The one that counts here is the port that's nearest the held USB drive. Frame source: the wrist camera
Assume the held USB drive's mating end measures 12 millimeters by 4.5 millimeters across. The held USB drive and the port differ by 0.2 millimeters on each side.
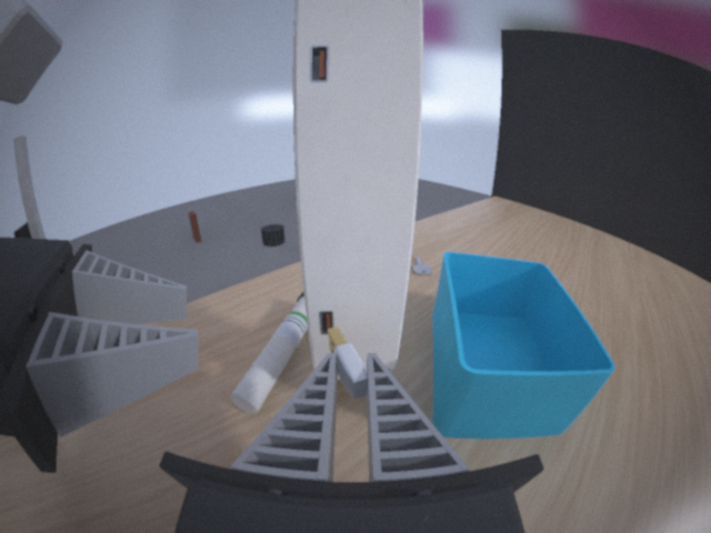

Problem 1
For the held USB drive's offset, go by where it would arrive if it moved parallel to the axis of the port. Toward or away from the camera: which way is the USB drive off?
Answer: Away from the camera
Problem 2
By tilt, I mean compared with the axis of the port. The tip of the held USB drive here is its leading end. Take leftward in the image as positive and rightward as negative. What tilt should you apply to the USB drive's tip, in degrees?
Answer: -17°
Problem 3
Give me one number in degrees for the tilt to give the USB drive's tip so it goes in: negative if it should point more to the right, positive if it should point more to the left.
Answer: -17°
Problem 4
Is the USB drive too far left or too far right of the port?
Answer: right
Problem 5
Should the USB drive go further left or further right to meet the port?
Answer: left
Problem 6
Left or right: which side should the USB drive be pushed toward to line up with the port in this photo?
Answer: left
